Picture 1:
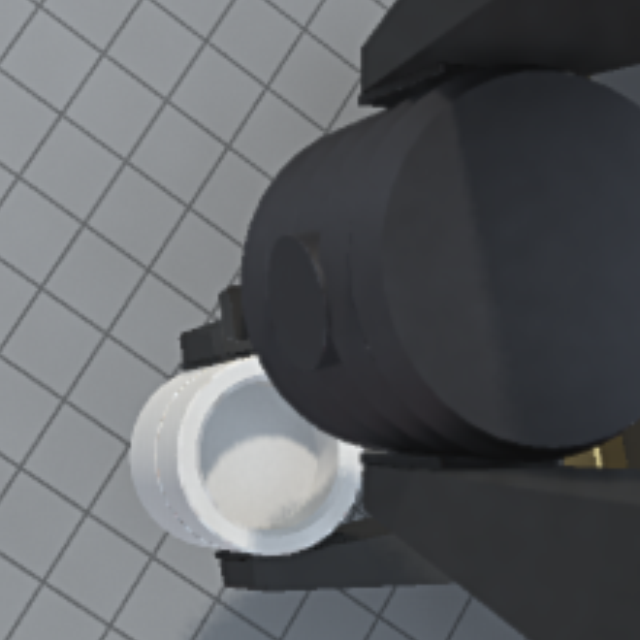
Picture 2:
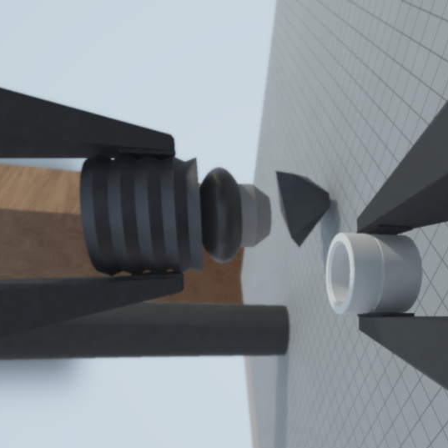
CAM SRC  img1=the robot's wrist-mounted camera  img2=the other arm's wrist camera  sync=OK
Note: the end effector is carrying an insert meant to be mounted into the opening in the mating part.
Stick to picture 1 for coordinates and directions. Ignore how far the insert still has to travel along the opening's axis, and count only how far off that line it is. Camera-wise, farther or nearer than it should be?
Nearer

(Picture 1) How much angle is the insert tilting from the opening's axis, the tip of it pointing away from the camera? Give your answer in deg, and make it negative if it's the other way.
0

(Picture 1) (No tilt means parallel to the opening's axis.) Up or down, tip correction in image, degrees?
Down 3°

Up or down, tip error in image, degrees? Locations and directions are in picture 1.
Up 3°
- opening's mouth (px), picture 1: (273, 454)
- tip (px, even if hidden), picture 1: (315, 299)
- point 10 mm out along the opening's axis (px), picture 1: (302, 453)
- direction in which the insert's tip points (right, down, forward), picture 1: [-0.28, 0.02, 0.96]
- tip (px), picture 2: (267, 215)
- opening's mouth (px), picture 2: (338, 273)
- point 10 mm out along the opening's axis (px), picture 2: (309, 273)
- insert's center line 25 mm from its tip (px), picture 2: (187, 216)
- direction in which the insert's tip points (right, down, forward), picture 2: [0.97, -0.06, 0.25]
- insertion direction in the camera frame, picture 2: [0.97, -0.01, 0.26]
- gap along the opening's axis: 23.4 mm
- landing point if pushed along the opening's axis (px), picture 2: (336, 218)
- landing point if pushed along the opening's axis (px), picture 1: (246, 320)
